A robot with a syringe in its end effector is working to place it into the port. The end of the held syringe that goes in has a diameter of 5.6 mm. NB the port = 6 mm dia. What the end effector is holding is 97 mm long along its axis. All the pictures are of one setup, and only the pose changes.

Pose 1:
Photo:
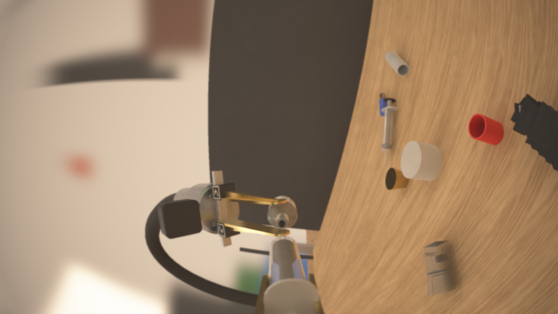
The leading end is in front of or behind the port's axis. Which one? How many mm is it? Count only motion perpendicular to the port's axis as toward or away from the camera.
Behind, 2.7 mm
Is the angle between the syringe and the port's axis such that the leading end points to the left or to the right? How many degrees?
Left, 2°
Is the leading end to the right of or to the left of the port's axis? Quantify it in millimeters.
Right, 0.3 mm
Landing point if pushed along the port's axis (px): [282, 227]

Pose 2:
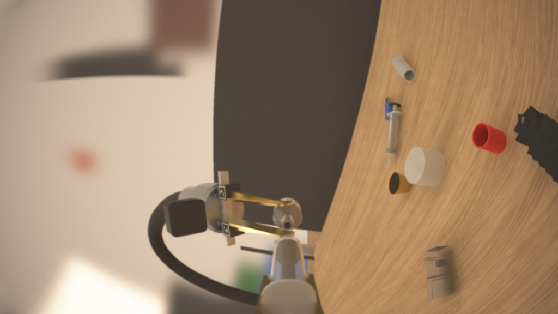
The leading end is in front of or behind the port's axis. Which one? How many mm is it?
0.0 mm
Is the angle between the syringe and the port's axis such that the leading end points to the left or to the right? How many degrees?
0°
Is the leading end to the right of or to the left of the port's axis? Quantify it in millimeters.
0.0 mm
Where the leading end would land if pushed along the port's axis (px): [287, 225]

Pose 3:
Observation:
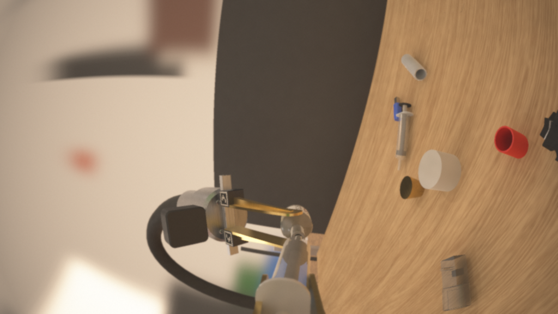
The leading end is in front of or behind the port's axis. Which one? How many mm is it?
In front, 3.0 mm
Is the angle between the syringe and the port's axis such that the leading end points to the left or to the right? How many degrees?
Right, 6°
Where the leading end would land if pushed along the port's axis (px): [298, 233]

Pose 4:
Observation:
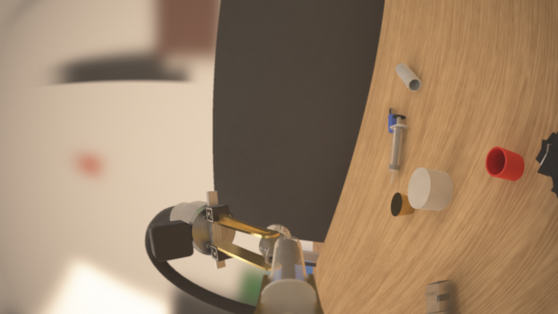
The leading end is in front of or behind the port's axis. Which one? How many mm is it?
In front, 21.3 mm
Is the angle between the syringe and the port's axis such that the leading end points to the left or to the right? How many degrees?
Left, 2°
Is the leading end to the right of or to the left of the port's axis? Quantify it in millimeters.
Right, 8.7 mm
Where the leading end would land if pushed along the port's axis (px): [288, 235]

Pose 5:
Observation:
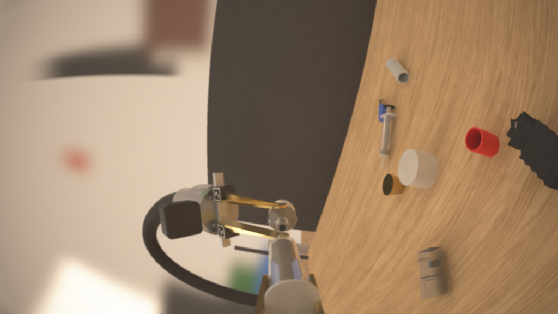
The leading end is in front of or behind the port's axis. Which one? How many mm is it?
In front, 2.9 mm
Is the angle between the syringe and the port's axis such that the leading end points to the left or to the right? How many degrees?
Left, 2°
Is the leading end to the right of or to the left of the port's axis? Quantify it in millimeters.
Left, 1.1 mm
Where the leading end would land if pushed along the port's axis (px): [281, 224]

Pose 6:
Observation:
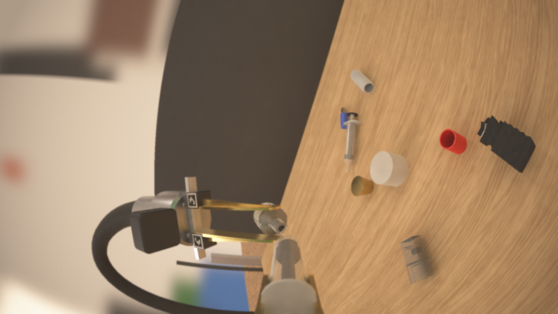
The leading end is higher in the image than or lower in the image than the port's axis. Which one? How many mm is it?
Lower, 0.1 mm
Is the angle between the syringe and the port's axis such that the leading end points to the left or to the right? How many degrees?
Right, 18°
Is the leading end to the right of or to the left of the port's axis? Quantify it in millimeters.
Left, 2.6 mm
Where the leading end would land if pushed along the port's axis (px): [278, 229]
